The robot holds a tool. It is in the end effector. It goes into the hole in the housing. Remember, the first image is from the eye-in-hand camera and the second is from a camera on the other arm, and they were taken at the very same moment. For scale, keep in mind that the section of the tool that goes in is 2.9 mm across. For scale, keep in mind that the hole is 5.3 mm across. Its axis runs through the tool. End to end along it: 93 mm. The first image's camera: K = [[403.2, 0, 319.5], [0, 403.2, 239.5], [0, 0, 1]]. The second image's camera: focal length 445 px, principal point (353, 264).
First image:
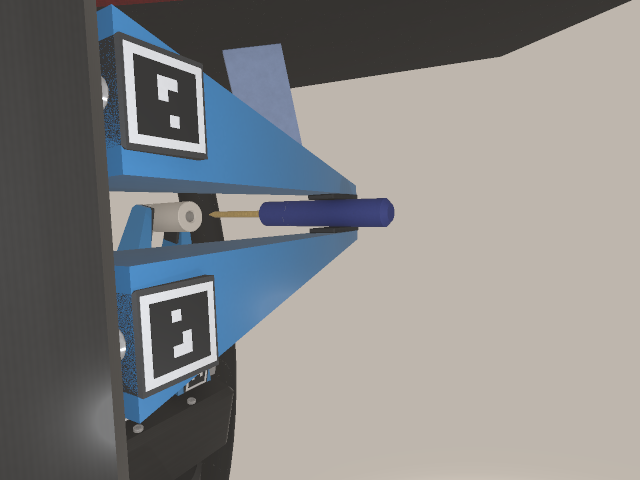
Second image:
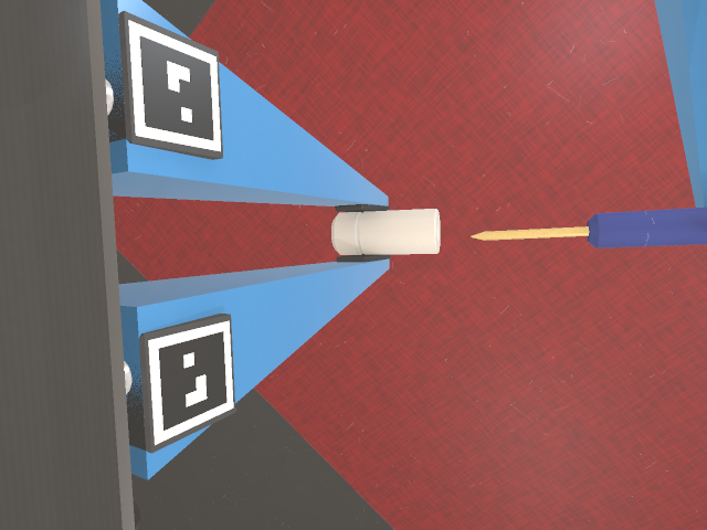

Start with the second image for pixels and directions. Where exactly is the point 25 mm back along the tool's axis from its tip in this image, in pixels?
(554, 232)
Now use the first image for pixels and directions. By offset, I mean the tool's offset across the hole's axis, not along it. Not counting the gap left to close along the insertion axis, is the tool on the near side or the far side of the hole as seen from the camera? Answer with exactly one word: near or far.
far
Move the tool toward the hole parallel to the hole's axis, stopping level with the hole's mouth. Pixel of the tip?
(194, 215)
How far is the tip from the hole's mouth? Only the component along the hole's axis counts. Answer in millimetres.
10 mm
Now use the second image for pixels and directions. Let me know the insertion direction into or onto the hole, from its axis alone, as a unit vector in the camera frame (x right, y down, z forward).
[-0.96, 0.01, 0.29]
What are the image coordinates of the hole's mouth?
(438, 231)
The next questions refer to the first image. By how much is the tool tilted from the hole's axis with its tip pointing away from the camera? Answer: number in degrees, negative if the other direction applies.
1
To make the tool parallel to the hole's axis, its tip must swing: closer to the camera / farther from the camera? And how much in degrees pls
1° closer
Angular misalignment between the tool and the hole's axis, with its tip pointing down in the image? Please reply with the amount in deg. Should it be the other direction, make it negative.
-1
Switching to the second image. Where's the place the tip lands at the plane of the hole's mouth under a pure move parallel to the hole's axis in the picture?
(438, 237)
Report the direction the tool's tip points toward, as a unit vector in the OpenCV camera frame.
[-0.95, 0.03, 0.32]
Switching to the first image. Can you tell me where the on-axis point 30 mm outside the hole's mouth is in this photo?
(236, 214)
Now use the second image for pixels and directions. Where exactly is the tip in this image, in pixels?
(470, 236)
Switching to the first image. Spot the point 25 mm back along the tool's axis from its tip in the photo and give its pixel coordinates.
(247, 214)
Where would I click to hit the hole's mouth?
(190, 216)
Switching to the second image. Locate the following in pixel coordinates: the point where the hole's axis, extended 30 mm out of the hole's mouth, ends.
(535, 228)
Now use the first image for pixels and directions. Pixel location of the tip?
(209, 214)
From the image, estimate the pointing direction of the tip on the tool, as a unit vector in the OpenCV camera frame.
[-0.84, -0.03, 0.54]
